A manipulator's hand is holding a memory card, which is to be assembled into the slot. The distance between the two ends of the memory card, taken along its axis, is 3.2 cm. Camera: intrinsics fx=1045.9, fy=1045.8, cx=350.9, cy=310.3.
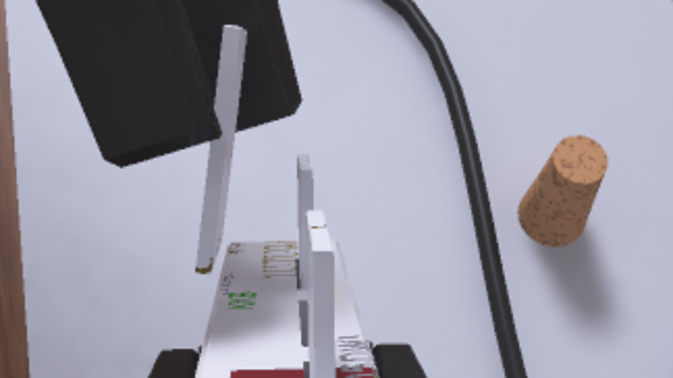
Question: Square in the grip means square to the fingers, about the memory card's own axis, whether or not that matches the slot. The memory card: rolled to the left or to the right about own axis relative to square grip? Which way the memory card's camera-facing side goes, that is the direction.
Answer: right

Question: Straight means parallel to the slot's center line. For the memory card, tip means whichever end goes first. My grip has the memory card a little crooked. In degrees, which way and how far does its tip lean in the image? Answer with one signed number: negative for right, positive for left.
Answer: 9°

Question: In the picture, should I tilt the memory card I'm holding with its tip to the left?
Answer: No
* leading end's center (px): (209, 256)
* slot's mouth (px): (312, 321)
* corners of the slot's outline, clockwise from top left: (298, 300), (321, 299), (328, 345), (301, 346)
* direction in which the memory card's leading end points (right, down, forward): [-0.15, 0.96, 0.23]

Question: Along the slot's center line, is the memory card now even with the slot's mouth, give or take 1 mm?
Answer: no
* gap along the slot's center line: 9.2 mm
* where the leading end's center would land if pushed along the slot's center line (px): (212, 318)
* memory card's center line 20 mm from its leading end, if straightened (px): (203, 114)
